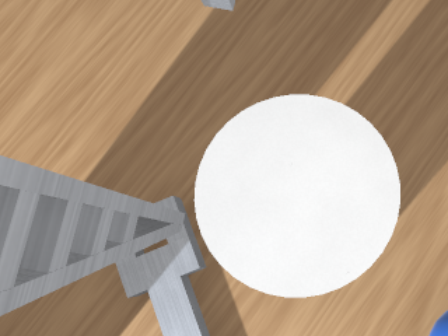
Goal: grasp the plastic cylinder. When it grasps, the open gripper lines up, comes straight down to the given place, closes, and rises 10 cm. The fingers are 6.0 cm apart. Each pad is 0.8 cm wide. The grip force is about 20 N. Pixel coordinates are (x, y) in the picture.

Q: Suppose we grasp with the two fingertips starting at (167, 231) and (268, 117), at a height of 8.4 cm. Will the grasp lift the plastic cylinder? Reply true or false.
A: false
